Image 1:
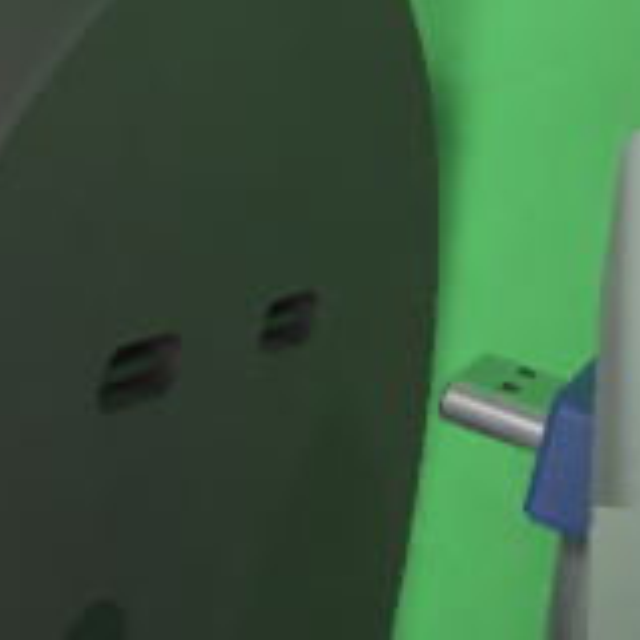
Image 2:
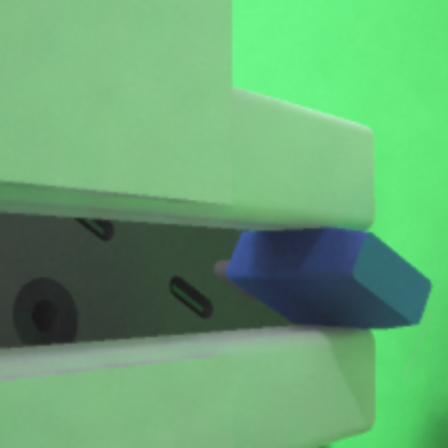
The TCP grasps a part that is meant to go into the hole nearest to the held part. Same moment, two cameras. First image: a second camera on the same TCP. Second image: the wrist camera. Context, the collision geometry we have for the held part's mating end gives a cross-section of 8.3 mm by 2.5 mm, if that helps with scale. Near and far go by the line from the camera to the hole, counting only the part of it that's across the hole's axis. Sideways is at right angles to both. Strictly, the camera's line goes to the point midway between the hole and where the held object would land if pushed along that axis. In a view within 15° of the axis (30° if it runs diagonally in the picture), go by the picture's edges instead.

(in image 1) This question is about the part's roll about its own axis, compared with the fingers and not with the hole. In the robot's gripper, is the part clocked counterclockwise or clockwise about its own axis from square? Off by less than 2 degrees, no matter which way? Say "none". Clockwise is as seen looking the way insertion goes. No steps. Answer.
Clockwise

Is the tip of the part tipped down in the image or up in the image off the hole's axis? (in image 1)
Up

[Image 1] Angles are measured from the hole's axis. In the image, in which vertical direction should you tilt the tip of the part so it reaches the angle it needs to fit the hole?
Down

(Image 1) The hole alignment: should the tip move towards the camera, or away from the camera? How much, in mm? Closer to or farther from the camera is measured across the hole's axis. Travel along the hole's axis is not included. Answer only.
Away, 3.1 mm

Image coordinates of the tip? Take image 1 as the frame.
(461, 383)

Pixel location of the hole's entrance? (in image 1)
(290, 322)

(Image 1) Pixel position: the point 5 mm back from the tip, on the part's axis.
(538, 411)

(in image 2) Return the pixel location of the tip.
(235, 279)

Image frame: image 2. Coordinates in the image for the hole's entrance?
(191, 297)

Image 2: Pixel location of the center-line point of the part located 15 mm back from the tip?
(313, 279)

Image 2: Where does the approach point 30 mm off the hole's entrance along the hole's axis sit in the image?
(353, 264)

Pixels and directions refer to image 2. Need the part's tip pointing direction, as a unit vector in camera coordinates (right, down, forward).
[-0.68, -0.01, 0.73]

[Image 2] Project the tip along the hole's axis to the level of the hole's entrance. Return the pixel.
(172, 293)

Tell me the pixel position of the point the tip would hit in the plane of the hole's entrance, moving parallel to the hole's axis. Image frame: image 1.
(264, 354)
